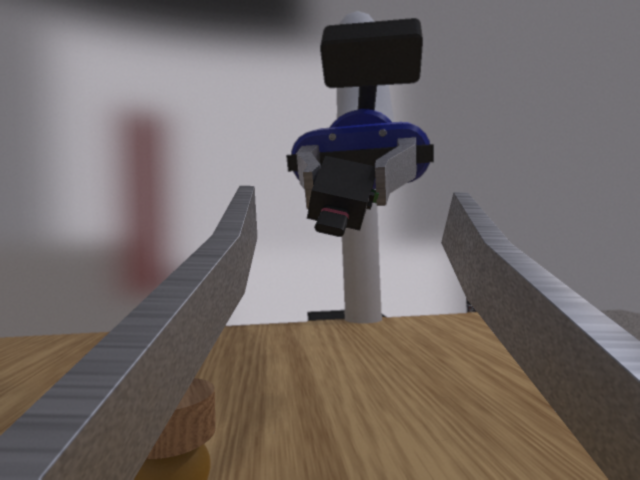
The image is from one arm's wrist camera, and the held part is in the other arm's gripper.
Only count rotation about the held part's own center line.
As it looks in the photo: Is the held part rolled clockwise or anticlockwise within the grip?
clockwise

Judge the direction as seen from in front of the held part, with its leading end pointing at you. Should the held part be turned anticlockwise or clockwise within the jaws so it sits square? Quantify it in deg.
anticlockwise, 16 degrees

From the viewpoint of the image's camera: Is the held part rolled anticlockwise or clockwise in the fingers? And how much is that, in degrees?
clockwise, 16 degrees
